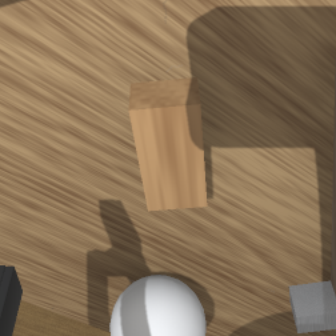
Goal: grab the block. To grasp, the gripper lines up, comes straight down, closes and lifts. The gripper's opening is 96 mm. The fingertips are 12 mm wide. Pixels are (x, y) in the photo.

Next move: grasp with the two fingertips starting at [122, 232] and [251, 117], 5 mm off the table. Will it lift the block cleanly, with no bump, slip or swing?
No
